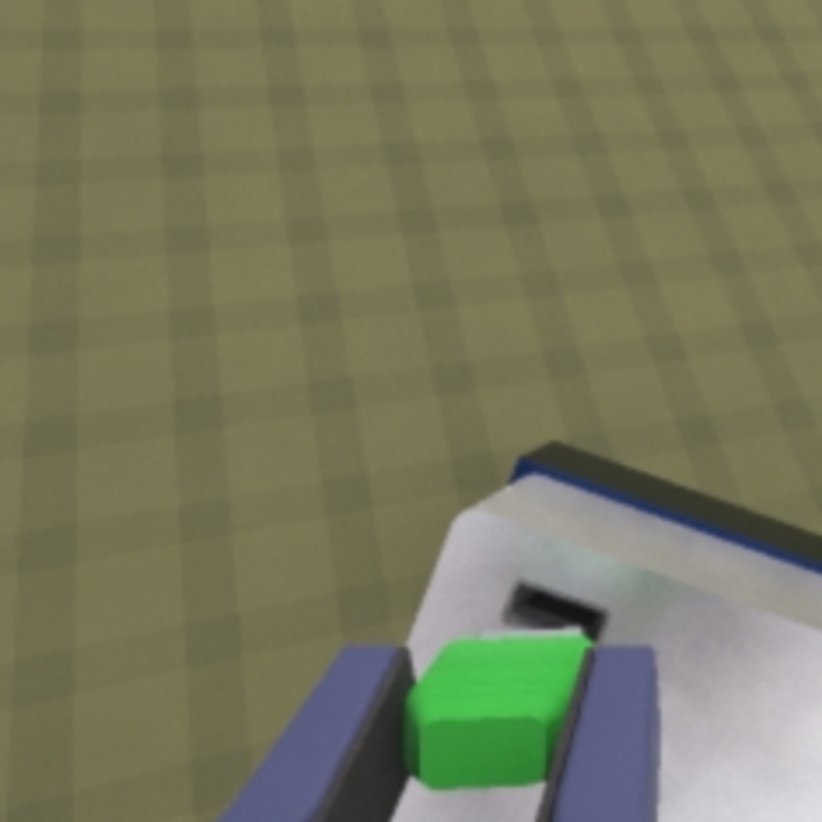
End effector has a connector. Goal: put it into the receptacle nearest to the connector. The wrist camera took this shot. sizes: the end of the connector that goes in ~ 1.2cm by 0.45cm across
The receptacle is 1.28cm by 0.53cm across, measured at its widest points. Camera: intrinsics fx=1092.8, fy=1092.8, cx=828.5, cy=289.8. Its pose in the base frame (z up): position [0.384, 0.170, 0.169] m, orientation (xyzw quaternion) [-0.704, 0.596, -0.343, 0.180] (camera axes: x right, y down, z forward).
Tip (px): [533, 647]
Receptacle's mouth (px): [556, 616]
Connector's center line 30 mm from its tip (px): [489, 740]
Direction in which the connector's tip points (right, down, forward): [-0.12, 0.02, 0.99]
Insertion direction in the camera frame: [-0.05, 0.04, 1.00]
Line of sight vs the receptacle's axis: 17.4°
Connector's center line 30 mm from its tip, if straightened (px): [467, 734]
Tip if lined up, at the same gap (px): [536, 642]
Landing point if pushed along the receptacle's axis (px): [553, 621]

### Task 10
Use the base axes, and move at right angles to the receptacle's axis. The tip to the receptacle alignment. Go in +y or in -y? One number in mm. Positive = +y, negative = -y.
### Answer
-0.2

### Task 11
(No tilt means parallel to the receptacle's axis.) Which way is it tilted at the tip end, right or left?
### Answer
left

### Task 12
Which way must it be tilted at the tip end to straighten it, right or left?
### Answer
right

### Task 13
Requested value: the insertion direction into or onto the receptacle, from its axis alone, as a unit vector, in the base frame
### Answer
[0.66, -0.11, -0.74]

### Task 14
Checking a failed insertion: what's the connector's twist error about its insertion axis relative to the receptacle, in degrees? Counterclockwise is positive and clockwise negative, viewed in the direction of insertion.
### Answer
19.9°

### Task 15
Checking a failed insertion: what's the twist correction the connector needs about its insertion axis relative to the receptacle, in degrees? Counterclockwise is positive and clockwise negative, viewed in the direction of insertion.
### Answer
-19.9°

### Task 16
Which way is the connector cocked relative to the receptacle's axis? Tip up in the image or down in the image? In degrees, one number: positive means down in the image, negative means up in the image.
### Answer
-1.2

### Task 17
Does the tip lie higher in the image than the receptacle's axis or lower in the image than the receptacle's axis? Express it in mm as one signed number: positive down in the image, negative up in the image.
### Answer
0.6

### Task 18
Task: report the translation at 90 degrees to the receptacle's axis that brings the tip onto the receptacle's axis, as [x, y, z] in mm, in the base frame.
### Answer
[0.5, -0.2, 0.5]
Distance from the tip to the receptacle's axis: 0.7 mm
